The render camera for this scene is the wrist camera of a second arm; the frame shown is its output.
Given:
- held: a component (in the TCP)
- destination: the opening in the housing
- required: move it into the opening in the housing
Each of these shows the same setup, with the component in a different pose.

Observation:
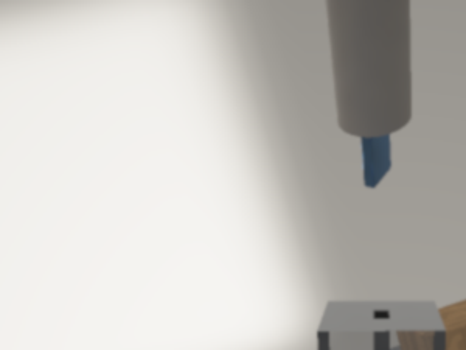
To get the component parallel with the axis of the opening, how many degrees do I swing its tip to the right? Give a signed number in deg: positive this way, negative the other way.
-2

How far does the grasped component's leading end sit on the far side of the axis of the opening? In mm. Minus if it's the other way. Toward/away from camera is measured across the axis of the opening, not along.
-2

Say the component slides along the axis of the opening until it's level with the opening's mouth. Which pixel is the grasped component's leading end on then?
[379, 318]

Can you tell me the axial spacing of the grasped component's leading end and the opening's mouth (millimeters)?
17

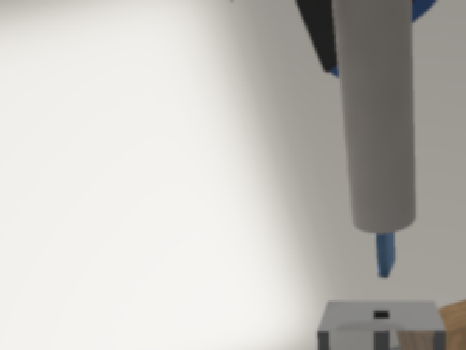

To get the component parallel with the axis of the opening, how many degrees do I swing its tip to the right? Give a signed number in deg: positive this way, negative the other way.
-3

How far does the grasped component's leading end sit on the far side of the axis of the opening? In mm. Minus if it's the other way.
3

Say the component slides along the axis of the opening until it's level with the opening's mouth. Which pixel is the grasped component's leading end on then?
[387, 309]

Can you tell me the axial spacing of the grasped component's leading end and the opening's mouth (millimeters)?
5

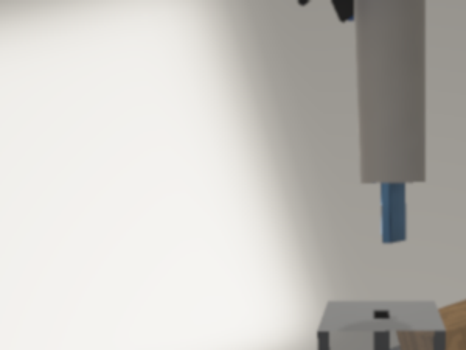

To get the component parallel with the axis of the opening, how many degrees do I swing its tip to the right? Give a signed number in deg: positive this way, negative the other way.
-1

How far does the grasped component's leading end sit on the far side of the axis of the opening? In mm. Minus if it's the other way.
3

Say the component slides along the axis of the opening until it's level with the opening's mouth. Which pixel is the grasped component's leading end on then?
[394, 310]

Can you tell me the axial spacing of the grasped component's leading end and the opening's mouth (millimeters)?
9

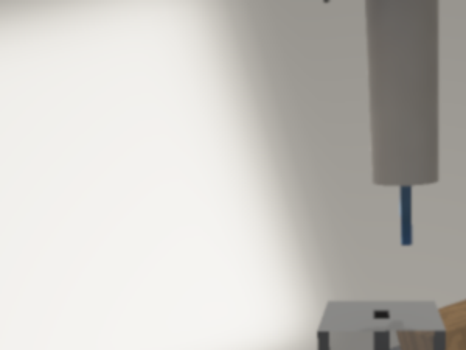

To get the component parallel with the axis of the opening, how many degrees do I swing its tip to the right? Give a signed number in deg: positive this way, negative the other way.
-2

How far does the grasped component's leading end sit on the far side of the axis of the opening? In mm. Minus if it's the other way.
0

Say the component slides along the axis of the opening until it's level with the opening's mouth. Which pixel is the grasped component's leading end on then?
[406, 314]

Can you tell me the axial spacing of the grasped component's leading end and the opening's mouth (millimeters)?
9

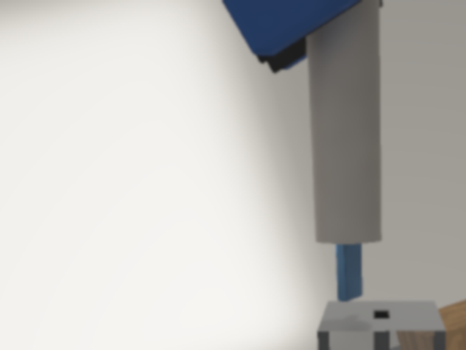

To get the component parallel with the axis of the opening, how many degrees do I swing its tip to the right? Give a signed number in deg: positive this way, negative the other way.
0

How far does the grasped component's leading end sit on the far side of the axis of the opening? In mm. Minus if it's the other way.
-1

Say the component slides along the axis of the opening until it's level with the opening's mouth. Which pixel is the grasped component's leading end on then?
[350, 316]

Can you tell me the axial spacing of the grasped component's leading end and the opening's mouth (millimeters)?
2

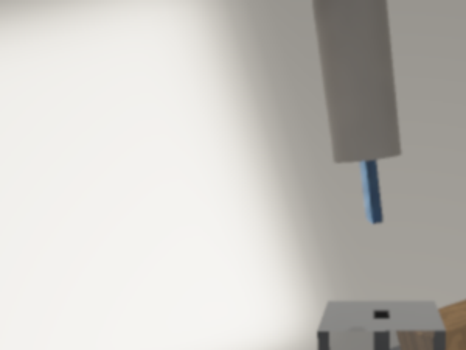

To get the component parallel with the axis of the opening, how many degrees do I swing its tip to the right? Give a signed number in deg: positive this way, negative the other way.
-6

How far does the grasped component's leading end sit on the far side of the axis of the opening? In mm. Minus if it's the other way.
-1

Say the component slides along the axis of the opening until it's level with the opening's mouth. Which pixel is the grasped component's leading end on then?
[375, 316]

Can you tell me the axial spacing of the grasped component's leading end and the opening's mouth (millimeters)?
12

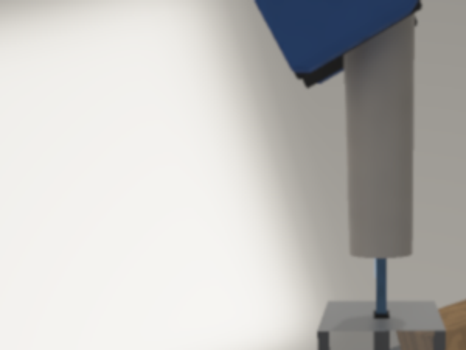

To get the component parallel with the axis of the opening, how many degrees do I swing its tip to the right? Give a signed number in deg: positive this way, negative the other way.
0

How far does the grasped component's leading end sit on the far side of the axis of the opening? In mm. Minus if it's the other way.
0

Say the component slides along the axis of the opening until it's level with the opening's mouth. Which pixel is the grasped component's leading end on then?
[381, 314]

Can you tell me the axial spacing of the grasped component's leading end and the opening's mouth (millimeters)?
1

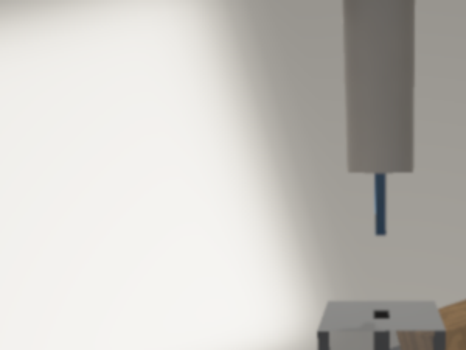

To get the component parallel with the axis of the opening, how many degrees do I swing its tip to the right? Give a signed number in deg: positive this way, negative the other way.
0

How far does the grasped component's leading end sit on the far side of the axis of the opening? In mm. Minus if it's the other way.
0

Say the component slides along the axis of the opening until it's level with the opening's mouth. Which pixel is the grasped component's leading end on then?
[381, 314]

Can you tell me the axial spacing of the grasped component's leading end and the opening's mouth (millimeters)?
10
